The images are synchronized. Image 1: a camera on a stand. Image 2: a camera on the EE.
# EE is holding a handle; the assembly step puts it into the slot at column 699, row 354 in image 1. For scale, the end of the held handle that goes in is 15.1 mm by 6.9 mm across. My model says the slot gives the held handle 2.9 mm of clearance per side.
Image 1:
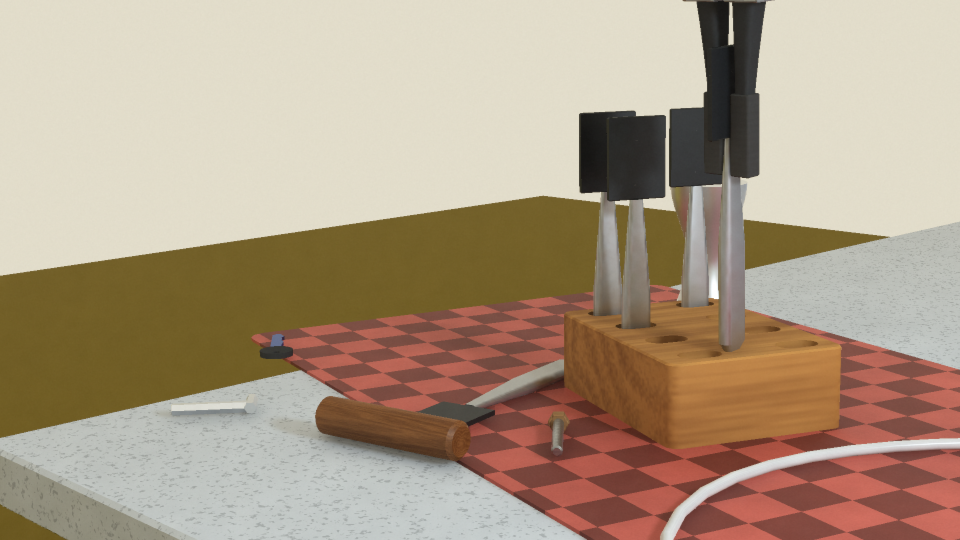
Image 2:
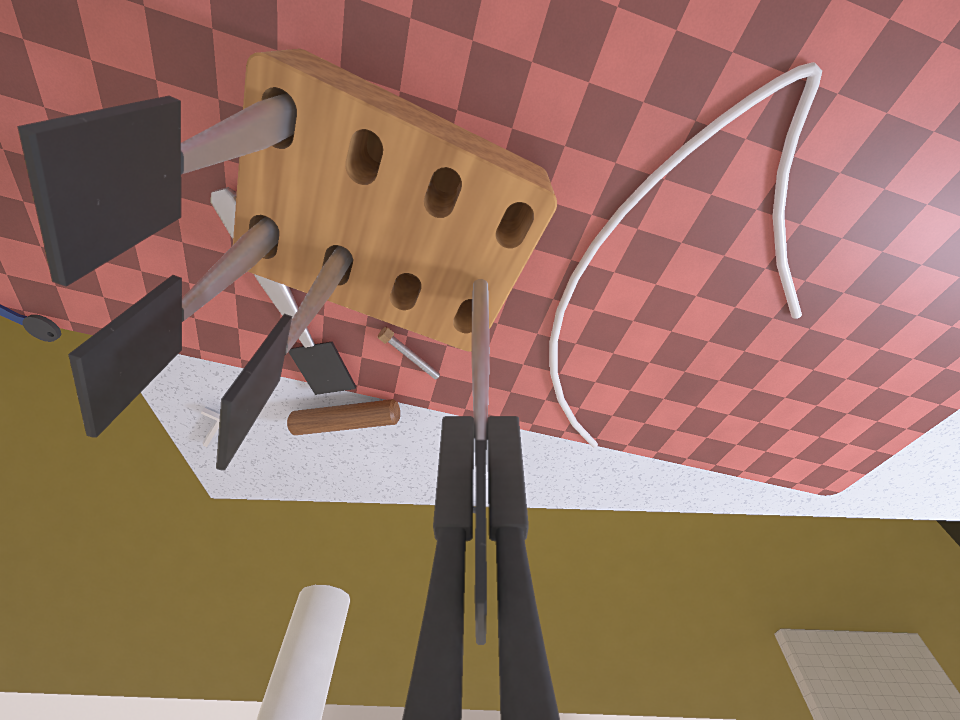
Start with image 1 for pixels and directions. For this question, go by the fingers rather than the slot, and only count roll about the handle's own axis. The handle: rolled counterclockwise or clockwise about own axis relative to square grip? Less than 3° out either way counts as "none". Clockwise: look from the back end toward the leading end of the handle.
none
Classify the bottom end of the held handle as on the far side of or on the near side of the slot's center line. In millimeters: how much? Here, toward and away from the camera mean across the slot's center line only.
far side, 9.3 mm
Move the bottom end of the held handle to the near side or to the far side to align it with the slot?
near side
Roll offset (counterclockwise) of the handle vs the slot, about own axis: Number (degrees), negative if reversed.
+24
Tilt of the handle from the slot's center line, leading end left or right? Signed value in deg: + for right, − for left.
+1
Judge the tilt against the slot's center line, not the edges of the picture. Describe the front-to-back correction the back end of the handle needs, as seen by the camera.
Leaning away from the camera
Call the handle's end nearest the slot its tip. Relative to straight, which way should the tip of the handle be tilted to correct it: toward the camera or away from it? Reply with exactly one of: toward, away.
toward
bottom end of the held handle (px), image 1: (731, 349)
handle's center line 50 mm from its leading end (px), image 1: (731, 242)
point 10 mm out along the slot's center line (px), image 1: (700, 332)
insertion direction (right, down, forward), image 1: [0.02, 0.98, 0.18]
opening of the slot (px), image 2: (468, 316)
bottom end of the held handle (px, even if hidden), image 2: (480, 288)
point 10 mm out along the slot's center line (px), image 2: (467, 328)
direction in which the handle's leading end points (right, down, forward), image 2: [0.00, -0.67, 0.75]
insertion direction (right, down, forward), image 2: [0.03, -0.61, 0.79]
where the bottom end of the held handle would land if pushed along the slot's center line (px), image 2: (480, 287)
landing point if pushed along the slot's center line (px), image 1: (731, 350)
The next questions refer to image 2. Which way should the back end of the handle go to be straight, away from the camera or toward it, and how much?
Toward the camera, 4 degrees.
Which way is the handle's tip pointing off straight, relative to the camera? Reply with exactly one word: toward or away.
toward
